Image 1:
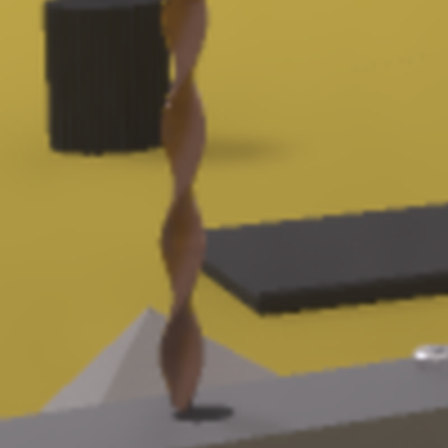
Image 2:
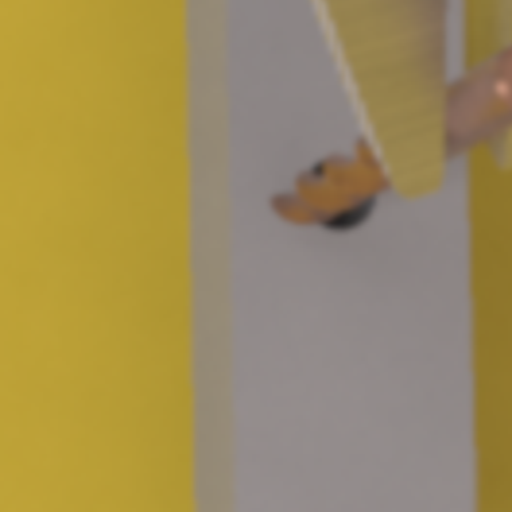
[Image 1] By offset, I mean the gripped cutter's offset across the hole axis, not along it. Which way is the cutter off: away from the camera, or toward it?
away
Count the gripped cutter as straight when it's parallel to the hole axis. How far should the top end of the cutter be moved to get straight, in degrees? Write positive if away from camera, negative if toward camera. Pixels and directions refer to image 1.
+3°
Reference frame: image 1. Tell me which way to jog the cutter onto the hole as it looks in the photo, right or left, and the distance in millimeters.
Right, 1.9 millimeters
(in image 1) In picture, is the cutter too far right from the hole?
No
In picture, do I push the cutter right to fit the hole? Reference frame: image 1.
Yes
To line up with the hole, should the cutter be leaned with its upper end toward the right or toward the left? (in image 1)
Its upper end should be leaned toward the left.
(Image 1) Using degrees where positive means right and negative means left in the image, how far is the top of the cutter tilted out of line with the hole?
3°
